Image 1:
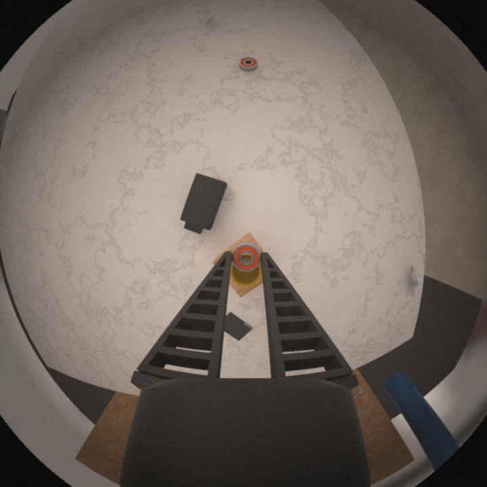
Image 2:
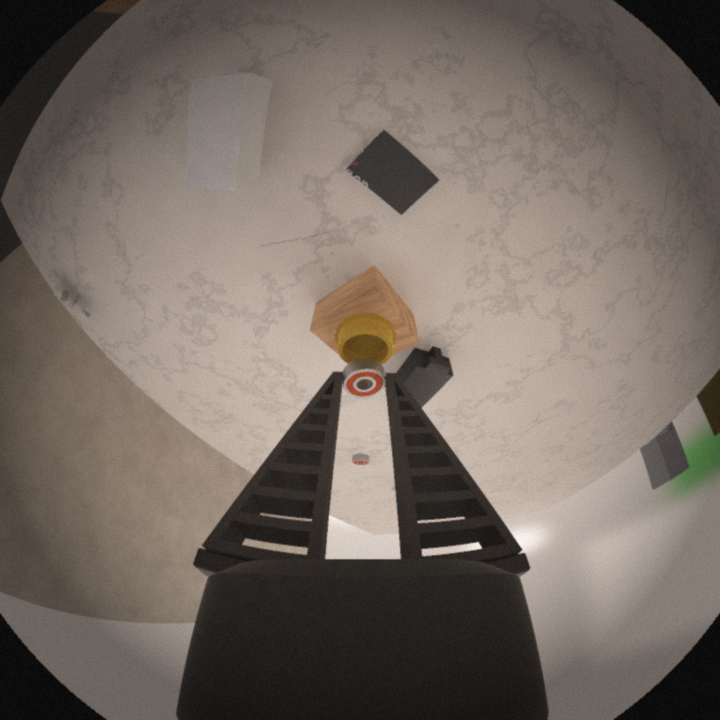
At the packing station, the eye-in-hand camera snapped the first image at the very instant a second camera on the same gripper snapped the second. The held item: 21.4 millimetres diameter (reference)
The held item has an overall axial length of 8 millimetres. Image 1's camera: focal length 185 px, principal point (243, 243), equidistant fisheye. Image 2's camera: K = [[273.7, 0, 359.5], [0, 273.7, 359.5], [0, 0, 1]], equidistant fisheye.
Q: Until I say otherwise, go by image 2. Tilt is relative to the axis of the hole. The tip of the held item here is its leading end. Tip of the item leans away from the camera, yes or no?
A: Yes
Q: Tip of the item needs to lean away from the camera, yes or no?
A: No
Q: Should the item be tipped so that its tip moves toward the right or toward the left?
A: Its tip should move toward the right.
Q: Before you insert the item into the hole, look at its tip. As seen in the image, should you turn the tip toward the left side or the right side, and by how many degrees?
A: The right side, 6 degrees
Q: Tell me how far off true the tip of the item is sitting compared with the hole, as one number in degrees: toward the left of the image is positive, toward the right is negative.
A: 6°
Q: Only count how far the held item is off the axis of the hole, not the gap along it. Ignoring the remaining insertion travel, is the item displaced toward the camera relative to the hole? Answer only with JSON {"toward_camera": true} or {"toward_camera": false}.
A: {"toward_camera": false}
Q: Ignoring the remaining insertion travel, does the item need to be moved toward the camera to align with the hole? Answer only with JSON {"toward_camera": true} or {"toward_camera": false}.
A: {"toward_camera": true}
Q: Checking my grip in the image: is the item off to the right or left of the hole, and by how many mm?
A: Left, 0.8 mm
